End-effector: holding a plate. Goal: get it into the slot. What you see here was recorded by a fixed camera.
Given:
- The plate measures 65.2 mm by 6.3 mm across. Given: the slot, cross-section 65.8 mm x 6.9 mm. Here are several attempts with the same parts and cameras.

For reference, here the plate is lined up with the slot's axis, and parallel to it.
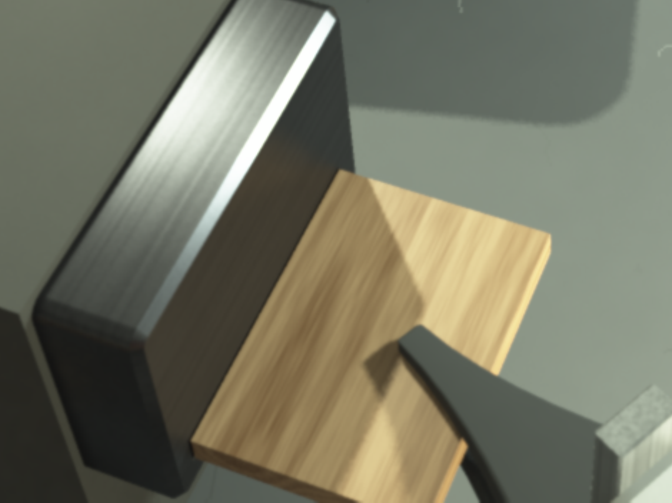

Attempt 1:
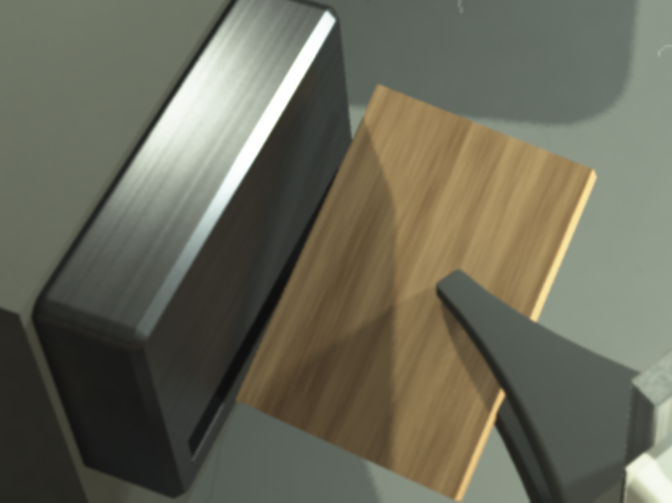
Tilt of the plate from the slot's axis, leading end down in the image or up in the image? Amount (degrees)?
Up, 5°
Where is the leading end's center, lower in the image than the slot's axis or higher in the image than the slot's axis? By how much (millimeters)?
Higher, 14.0 mm
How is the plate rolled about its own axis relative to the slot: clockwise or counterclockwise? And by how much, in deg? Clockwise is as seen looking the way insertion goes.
Counterclockwise, 26°
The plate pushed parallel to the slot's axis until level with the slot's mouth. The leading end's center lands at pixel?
(289, 234)
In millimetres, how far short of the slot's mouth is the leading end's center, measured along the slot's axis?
4.6 mm

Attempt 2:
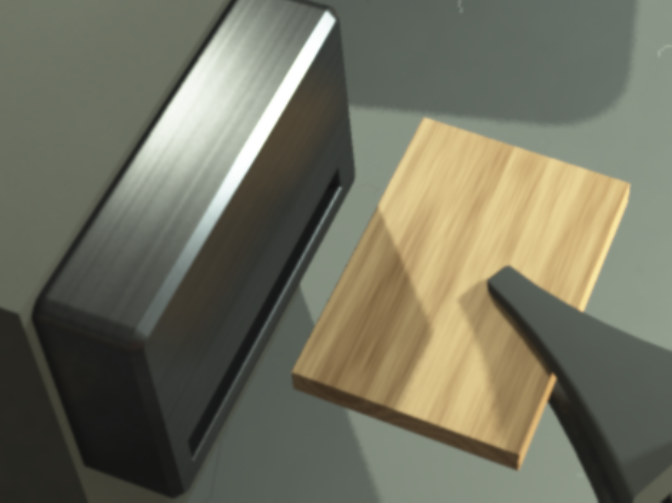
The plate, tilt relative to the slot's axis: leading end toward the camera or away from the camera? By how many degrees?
Toward, 2°
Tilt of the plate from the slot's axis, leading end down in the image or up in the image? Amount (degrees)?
Up, 1°
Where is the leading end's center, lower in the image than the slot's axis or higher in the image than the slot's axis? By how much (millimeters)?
Higher, 16.4 mm
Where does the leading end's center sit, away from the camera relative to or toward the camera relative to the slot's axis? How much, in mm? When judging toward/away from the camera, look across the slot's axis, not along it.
Away, 12.9 mm
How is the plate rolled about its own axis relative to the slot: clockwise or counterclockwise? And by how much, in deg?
0°
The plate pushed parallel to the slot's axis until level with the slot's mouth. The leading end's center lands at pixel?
(315, 231)
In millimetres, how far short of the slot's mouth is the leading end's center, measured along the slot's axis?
10.0 mm
